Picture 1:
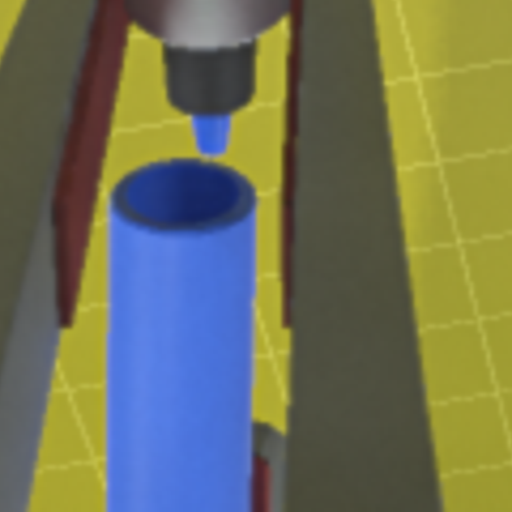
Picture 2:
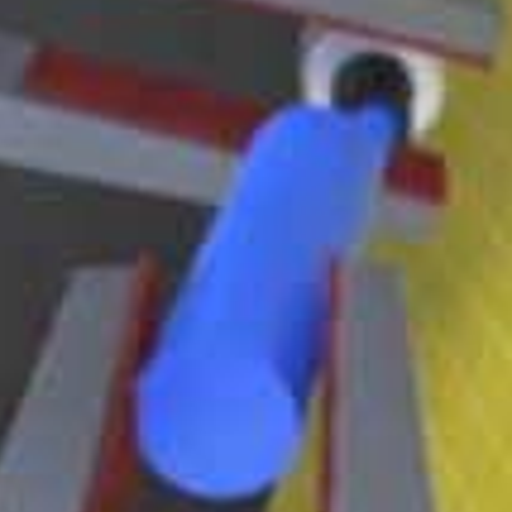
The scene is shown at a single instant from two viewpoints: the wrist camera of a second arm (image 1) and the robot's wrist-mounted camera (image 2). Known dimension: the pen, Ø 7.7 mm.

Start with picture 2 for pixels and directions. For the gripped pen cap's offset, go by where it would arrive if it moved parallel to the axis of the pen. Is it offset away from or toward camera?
Away

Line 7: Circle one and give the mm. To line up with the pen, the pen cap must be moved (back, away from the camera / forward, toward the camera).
Forward, toward the camera, 0.7 mm

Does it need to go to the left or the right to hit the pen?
right

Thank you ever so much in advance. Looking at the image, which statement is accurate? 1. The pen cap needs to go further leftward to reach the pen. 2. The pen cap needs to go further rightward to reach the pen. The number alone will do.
2

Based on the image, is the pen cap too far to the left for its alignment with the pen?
Yes

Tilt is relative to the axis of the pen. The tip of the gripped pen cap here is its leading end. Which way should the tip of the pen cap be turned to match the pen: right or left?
Left

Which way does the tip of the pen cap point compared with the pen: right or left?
Right
